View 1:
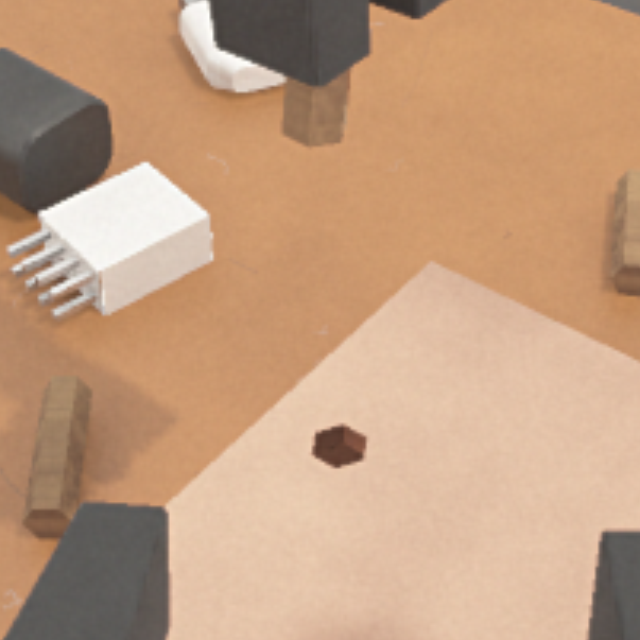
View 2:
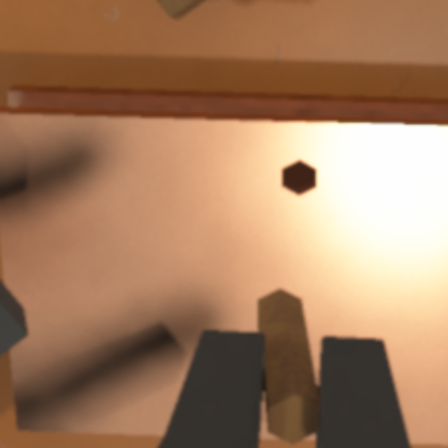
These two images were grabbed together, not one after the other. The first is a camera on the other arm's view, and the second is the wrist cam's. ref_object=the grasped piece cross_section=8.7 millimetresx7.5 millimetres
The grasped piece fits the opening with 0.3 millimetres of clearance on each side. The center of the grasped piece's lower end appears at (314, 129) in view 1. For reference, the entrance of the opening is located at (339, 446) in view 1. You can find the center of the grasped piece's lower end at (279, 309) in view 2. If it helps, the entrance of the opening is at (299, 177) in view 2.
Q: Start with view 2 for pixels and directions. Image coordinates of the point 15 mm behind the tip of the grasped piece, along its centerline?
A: (286, 361)
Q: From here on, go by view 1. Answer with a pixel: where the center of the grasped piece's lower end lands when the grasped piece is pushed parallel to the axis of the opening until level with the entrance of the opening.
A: (319, 448)
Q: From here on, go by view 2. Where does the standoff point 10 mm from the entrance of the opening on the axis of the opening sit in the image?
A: (298, 196)
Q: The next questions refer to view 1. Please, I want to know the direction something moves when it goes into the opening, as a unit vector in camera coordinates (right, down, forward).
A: [-0.03, 0.77, 0.64]
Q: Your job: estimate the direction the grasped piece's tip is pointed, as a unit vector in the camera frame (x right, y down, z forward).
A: [-0.10, 0.82, 0.57]
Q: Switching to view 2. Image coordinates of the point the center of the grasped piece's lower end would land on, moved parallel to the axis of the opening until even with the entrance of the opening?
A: (289, 168)
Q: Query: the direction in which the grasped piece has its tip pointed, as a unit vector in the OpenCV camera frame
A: [-0.10, -0.37, 0.92]
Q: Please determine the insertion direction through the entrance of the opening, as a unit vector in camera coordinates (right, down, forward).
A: [0.01, -0.36, 0.93]
